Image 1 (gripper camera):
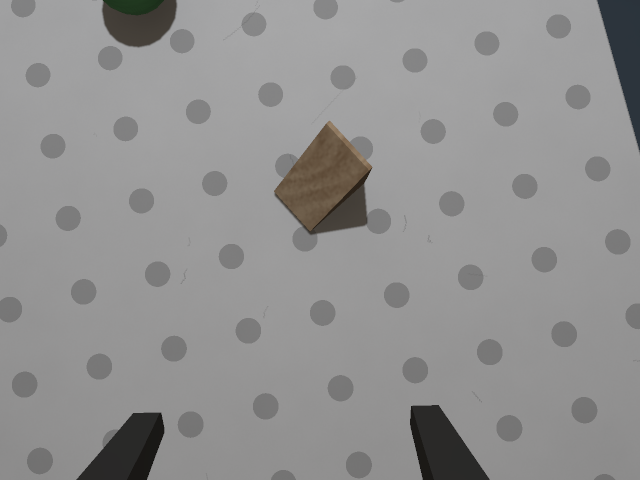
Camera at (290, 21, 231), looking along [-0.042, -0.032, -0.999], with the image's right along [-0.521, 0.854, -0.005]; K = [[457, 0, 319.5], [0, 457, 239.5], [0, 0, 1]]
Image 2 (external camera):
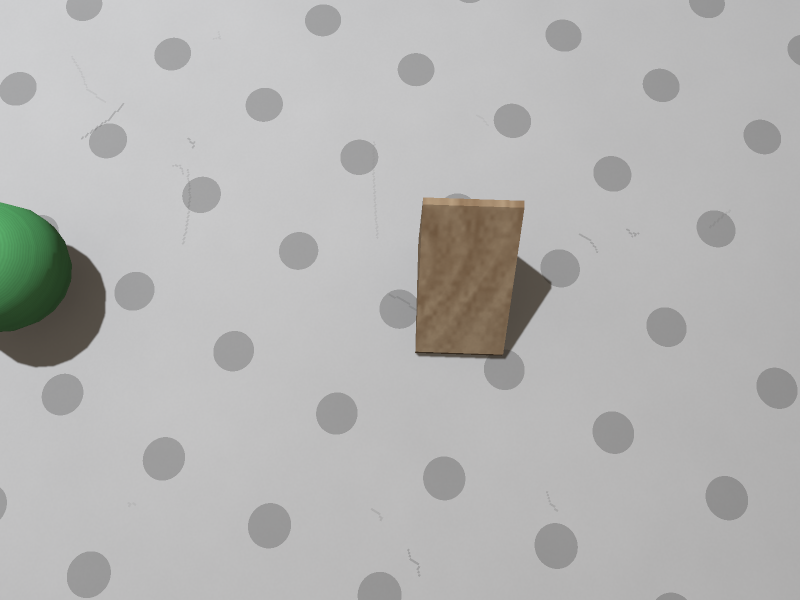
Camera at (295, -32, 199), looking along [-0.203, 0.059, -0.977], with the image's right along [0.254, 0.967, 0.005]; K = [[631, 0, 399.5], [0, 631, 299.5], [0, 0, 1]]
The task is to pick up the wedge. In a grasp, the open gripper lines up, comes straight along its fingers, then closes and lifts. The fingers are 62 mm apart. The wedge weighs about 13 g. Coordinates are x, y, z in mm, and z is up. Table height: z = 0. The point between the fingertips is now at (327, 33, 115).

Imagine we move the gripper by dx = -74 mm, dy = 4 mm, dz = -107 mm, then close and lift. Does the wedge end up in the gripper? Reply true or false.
false
